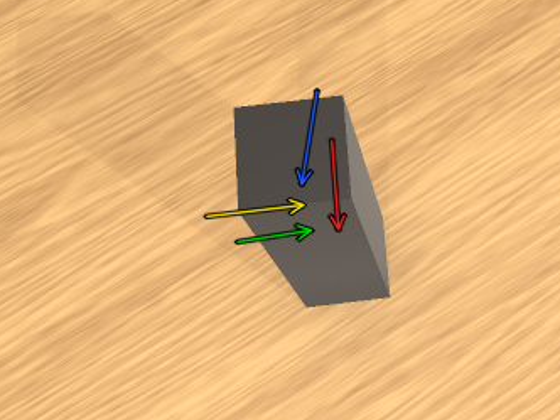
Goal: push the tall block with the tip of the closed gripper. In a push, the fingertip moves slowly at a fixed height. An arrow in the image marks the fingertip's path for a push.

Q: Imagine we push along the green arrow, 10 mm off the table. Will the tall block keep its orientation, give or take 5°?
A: No
